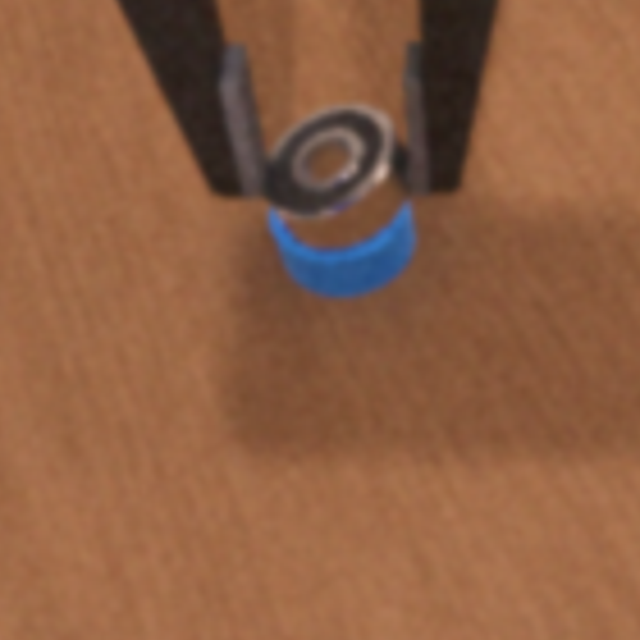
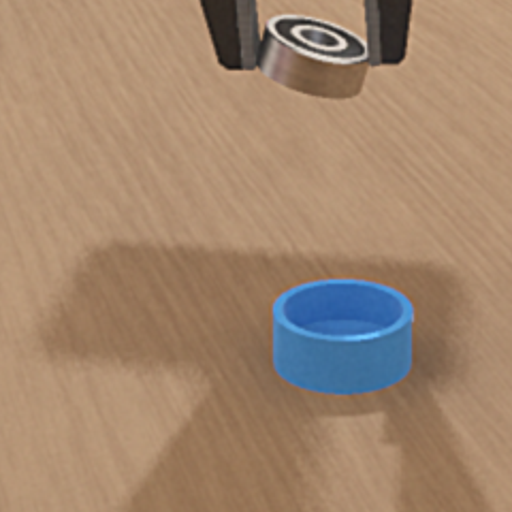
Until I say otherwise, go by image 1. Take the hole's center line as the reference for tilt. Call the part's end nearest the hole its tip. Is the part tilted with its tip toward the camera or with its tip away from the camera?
It's tilted 5.0° with its tip toward the camera.
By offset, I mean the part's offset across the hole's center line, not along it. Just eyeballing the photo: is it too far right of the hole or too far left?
It's too far right.
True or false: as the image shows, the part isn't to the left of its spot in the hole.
True
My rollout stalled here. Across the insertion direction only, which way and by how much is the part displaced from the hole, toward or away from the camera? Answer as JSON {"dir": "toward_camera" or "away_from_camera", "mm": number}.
{"dir": "toward_camera", "mm": 23.2}
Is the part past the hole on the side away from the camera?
No
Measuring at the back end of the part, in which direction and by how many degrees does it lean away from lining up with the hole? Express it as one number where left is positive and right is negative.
+15.1°
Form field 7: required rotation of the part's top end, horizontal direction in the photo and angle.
Right, 15.1°
